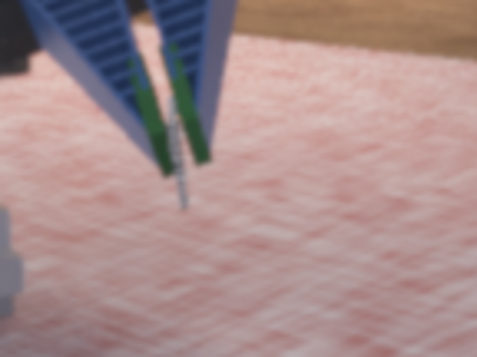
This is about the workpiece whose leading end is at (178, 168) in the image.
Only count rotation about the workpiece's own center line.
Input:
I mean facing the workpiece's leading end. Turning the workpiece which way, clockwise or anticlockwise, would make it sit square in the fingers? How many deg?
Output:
anticlockwise, 9°
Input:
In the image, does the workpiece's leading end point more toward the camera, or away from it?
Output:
toward
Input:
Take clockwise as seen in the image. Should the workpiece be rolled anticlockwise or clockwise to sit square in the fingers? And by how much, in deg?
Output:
anticlockwise, 9°
